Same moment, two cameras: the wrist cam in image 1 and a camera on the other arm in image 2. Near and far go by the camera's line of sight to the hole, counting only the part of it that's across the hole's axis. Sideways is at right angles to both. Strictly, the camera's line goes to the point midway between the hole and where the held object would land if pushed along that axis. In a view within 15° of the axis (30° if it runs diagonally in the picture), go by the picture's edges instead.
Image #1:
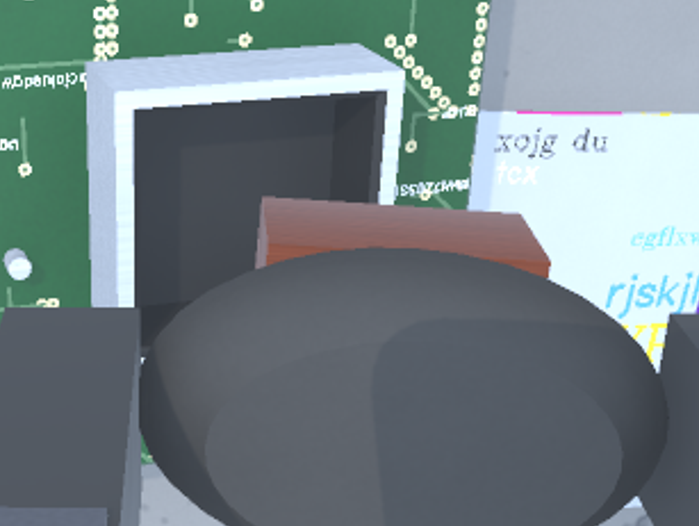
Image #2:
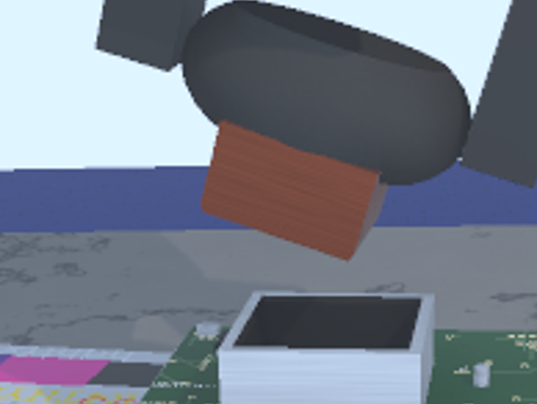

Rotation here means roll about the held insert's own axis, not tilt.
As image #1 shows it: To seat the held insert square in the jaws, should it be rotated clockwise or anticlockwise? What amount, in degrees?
Anticlockwise, 3.4 degrees
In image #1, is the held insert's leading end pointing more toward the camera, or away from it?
Away
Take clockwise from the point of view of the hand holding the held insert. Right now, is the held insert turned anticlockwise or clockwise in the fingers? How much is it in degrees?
Clockwise, 3.4 degrees
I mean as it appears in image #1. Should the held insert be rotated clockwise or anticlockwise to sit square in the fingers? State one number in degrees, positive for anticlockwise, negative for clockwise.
3.4
